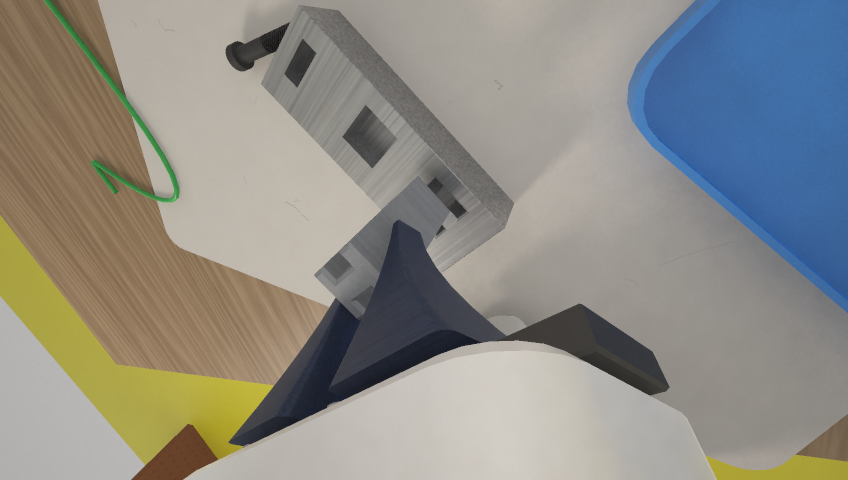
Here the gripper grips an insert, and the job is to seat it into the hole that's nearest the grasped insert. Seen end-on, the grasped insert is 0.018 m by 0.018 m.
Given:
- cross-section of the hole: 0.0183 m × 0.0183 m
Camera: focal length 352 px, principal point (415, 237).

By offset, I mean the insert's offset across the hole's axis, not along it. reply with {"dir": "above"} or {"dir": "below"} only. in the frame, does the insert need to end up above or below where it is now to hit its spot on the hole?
{"dir": "below"}

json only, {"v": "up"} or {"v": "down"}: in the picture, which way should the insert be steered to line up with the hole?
{"v": "down"}

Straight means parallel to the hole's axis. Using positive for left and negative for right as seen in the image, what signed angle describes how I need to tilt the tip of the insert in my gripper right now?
-2.3°

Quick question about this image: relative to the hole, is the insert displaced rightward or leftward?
It's displaced leftward.

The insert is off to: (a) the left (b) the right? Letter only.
a
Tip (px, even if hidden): (419, 206)
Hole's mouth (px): (435, 208)
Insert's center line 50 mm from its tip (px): (360, 276)
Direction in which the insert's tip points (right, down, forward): [0.33, -0.46, 0.82]
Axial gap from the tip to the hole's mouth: 0.008 m
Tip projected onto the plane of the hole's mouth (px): (426, 198)
